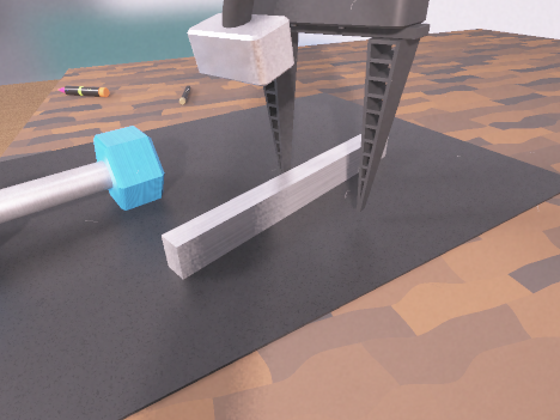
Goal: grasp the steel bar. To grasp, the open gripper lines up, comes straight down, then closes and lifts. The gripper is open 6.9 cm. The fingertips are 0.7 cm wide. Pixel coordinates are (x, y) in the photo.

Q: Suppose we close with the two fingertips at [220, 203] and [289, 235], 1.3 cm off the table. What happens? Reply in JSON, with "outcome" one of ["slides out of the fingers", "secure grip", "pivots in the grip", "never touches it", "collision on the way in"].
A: {"outcome": "pivots in the grip"}
